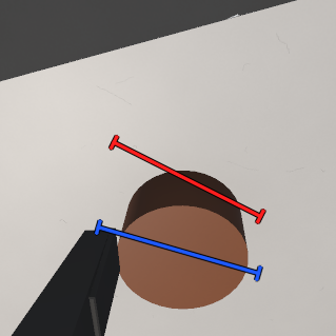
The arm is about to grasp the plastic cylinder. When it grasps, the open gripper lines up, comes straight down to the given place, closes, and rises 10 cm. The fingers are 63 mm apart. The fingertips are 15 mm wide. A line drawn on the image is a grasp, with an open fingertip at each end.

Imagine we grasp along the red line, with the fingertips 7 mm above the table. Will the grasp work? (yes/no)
no
